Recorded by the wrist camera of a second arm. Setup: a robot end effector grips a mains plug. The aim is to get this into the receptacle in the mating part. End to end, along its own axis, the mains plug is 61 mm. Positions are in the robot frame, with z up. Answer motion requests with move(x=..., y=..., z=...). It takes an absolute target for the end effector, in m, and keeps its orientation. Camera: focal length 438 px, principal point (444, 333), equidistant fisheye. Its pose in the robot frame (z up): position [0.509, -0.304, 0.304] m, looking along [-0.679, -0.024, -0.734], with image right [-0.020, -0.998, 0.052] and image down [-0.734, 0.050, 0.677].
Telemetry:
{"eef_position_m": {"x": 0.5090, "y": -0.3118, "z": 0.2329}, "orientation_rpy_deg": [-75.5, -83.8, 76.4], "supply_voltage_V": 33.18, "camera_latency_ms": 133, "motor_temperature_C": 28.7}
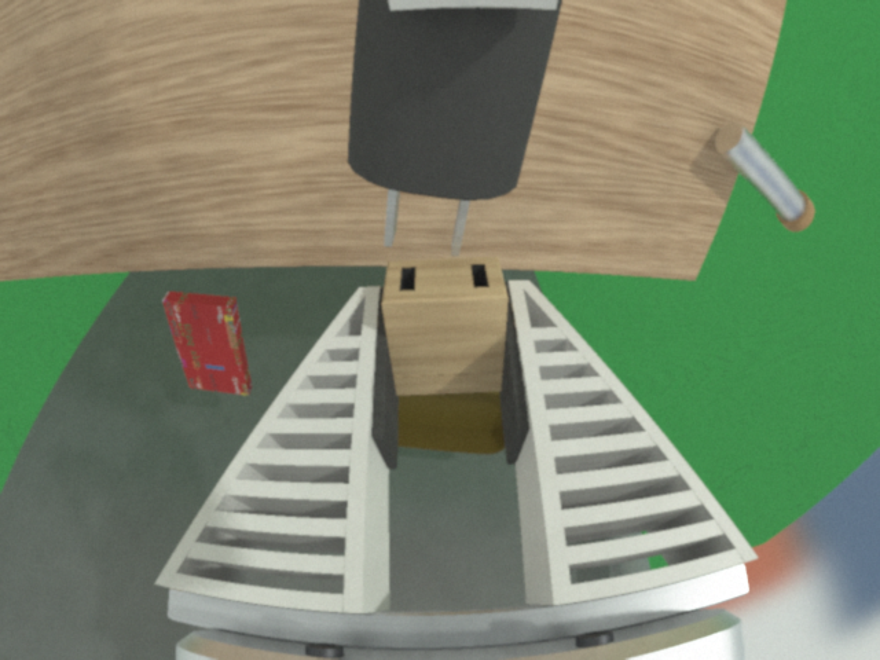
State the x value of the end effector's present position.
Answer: 0.5090
